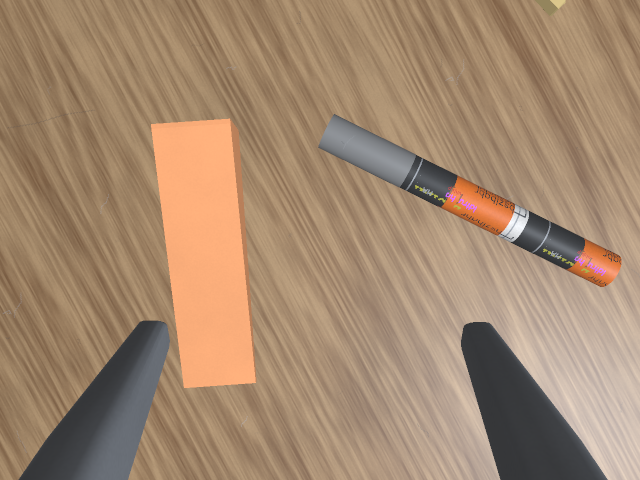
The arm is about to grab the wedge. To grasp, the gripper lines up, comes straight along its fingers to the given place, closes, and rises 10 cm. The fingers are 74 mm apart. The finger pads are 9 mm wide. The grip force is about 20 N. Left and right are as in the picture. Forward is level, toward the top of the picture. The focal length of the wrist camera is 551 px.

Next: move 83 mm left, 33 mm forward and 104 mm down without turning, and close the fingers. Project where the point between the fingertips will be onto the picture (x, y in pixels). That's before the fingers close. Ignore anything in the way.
(126, 218)

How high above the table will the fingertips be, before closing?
9 mm

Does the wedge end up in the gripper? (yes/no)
no

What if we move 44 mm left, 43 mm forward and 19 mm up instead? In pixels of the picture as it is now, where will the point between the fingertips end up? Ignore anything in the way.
(112, 150)
